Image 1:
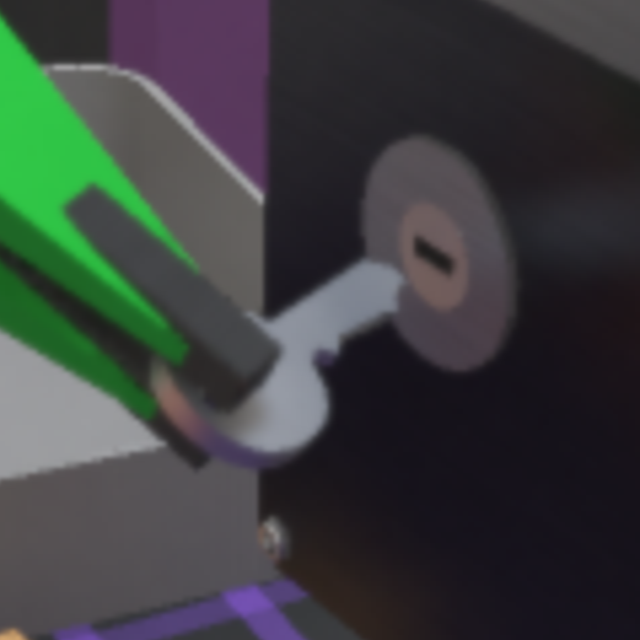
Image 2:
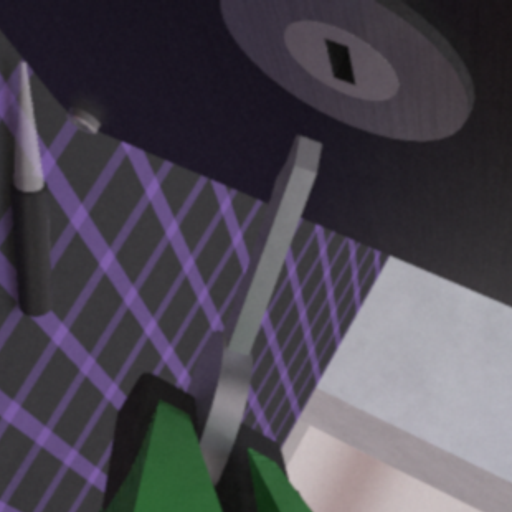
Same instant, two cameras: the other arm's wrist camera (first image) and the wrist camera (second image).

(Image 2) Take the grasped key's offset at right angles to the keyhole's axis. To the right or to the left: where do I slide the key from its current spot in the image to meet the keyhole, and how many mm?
To the left, 0.9 mm
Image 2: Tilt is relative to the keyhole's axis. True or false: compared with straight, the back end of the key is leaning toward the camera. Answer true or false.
false
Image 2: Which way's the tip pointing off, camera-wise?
Toward the camera.
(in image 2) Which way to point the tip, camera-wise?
Away from the camera.
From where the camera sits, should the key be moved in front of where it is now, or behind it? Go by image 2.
in front
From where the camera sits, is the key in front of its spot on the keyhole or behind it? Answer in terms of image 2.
behind
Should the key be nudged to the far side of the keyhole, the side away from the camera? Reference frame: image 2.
No
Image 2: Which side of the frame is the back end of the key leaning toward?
Right
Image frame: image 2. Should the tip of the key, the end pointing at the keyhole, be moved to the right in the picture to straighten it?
Yes
